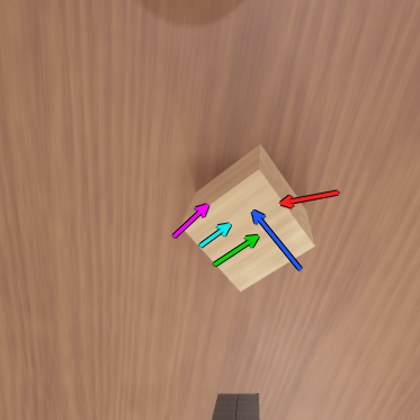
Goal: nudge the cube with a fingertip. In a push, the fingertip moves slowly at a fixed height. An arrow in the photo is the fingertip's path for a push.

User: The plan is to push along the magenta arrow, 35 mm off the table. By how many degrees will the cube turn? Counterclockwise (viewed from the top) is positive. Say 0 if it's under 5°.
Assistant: -25
